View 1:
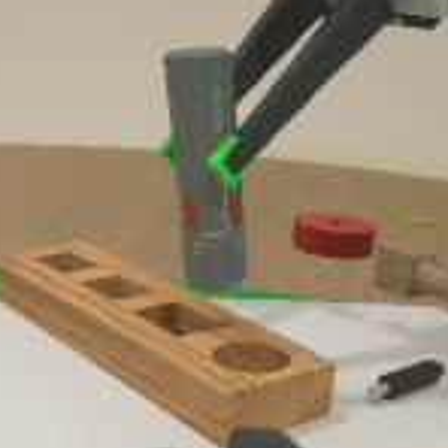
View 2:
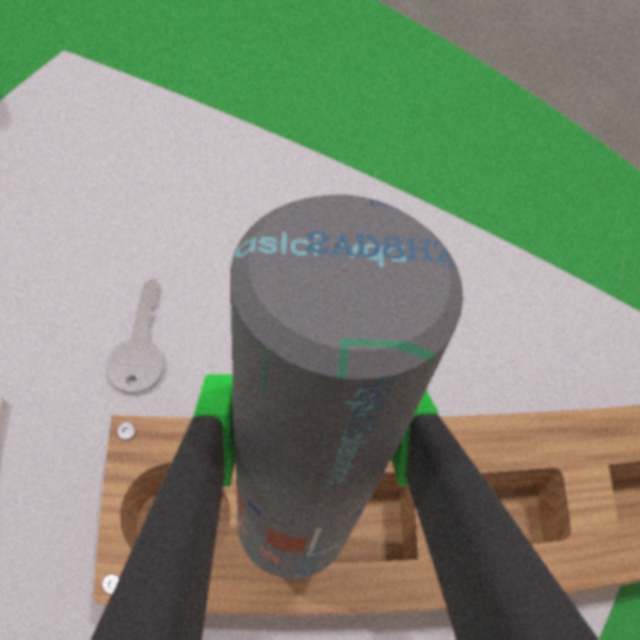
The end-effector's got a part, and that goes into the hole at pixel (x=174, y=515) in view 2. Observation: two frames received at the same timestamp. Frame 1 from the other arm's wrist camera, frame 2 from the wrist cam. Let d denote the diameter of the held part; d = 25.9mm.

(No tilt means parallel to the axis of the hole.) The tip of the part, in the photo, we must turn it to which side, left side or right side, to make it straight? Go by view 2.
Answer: right

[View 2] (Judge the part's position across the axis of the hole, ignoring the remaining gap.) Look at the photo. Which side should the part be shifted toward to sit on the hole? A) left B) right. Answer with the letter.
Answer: A

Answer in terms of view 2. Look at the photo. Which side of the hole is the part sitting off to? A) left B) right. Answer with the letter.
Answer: B

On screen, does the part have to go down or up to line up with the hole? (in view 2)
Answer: Up

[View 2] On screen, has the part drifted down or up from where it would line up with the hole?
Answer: Down

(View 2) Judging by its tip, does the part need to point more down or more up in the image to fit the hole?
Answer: up

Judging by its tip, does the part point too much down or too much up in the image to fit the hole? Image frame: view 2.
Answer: down

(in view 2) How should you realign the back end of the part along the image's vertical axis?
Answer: Tilt it down
